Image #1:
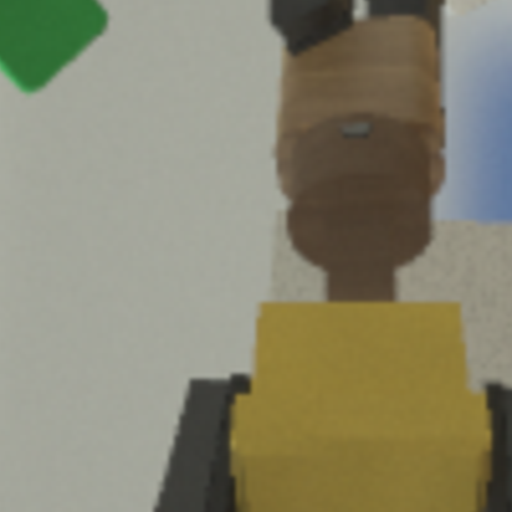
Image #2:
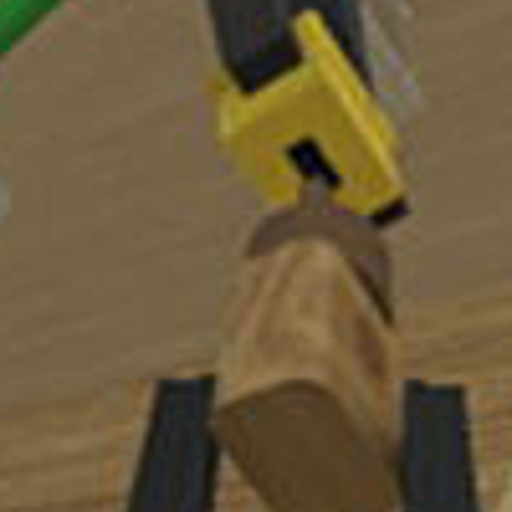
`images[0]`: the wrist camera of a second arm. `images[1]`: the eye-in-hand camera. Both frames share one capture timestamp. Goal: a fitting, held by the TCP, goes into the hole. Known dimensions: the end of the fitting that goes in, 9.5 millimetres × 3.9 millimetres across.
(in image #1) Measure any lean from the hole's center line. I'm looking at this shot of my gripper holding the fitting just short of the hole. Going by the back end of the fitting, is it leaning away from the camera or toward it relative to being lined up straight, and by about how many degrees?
Toward the camera, 9°
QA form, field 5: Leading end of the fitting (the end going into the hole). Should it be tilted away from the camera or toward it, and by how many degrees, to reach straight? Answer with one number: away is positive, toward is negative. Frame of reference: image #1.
-9°
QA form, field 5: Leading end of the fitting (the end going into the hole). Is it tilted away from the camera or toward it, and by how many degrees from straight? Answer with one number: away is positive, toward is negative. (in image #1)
9°
